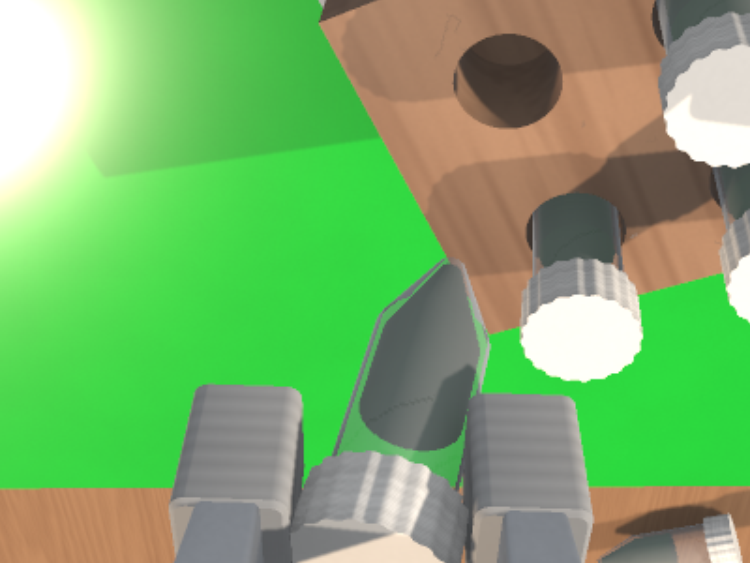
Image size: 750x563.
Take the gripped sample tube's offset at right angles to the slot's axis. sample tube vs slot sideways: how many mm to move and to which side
5 mm, right

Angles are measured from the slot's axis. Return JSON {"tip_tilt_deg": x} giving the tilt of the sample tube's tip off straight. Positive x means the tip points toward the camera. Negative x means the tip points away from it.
{"tip_tilt_deg": 3.5}

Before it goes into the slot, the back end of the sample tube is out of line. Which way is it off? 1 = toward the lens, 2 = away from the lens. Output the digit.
2

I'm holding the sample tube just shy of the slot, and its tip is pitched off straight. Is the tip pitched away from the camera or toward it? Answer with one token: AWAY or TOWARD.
TOWARD

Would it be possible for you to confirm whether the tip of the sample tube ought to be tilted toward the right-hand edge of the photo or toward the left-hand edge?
It ought to be tilted toward the left-hand edge.

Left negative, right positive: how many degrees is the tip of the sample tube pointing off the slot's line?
7.5°

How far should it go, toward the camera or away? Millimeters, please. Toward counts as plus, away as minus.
+6 mm
